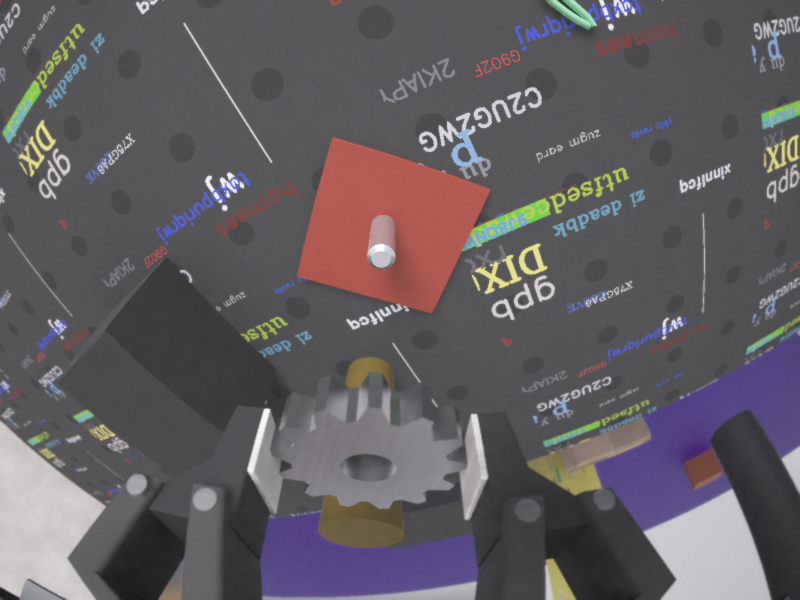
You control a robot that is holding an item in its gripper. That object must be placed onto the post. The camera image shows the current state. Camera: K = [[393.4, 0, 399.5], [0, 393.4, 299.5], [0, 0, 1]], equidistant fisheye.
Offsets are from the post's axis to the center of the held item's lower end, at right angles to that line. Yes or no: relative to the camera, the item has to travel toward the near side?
No
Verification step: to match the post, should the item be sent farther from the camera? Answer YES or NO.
YES
